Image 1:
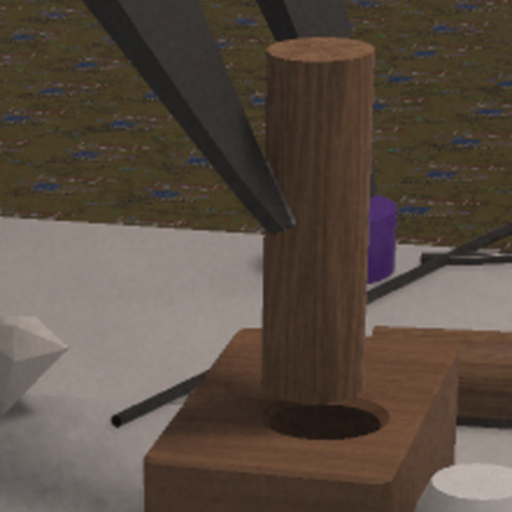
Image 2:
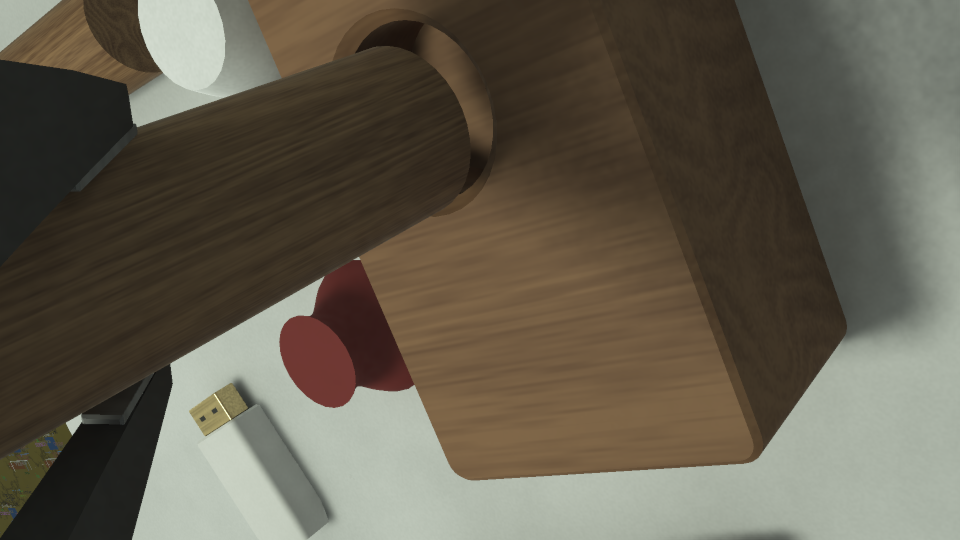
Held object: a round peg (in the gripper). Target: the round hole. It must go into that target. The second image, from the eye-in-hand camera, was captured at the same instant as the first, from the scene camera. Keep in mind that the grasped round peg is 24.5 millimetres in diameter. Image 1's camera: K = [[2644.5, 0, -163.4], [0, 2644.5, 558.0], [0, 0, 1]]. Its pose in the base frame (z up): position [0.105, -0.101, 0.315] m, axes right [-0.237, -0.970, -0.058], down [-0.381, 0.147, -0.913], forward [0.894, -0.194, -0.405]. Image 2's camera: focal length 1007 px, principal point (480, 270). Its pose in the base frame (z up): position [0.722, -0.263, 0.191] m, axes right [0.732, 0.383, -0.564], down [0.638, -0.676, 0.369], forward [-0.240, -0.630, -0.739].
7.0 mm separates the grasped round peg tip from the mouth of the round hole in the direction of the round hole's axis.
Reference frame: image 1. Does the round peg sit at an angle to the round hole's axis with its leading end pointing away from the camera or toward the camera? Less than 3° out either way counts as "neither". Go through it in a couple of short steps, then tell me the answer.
Leading end at (312, 386)
50 mm back along its center line: (317, 185)
If it were straight, that would be at (315, 186)
The difference has a component of 0.5 px away from the camera
At about 1.2 px/mm, that's 0.5 / 1.2 = 0.4 mm
Its tail end leans asin(0.4 / 50) = 0° that way
Final answer: neither

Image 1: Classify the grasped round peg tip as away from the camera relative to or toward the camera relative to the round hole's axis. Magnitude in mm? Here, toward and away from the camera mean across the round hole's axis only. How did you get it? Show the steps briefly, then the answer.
Image 1: leading end at (312, 386), round hole at (324, 416)
Image 2: leading end at (399, 133), round hole at (408, 116)
Let g be the gap along the axis, d the offset away from image 1's camera, and s the offset to the right in image 1
s ≈ -3.0 mm
In image 1 it looks 7.4 mm out along the axis: 0.93 g + 0.36 d = 7.4
In image 2 it looks 1.6 mm across the axis (down is positive): 0.98 d + 0.2 s = 1.6
Solving: g = 7.1 mm, d = 2.2 mm
Final answer: away, 2.2 mm

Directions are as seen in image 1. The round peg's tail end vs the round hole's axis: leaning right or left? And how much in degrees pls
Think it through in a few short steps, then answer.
Leading end at (312, 386)
50 mm back along its center line: (317, 185)
If it were straight, that would be at (315, 186)
The difference has a component of 1.7 px right
At about 4.32 px/mm, that's 1.7 / 4.32 = 0.4 mm
Its tail end leans asin(0.4 / 50) = 0° that way
Final answer: 0°
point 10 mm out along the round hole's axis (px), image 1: (324, 377)
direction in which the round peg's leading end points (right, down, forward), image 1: [0.05, 0.92, 0.40]
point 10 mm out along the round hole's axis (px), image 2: (364, 134)
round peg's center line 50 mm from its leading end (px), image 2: (98, 268)
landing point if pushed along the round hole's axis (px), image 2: (429, 120)
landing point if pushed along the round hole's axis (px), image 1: (311, 413)

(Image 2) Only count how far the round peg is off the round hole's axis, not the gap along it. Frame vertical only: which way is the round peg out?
Toward the bottom

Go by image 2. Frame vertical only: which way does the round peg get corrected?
Toward the top
